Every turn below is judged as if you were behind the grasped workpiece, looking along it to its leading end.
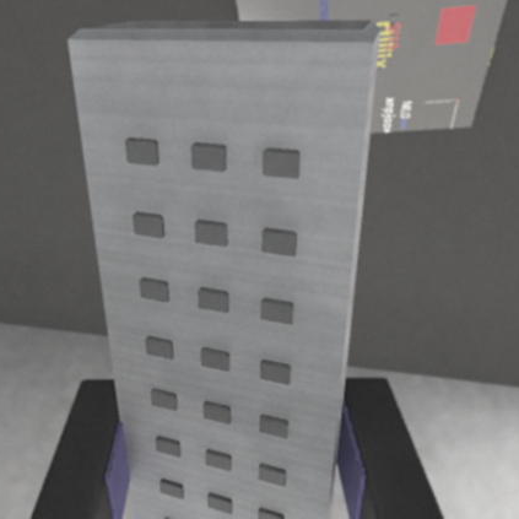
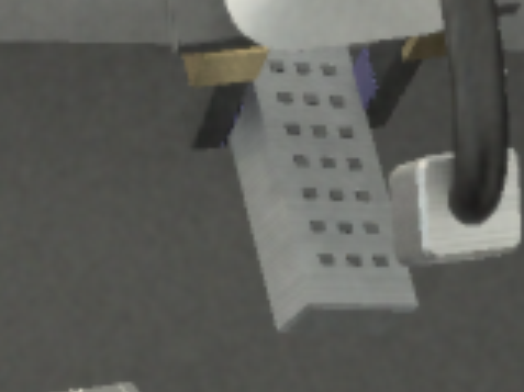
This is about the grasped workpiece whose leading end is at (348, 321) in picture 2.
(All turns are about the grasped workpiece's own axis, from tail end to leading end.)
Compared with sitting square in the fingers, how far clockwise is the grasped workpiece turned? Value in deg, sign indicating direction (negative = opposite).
-18
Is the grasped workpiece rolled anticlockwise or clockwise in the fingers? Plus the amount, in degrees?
Anticlockwise, 18 deg
